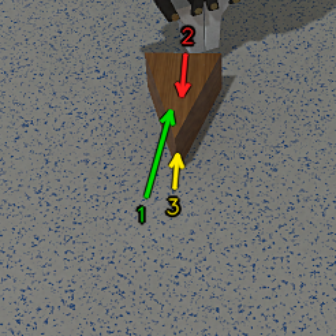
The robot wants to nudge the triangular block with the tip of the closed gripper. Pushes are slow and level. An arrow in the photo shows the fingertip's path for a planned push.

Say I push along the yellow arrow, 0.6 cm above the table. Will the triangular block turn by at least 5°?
No
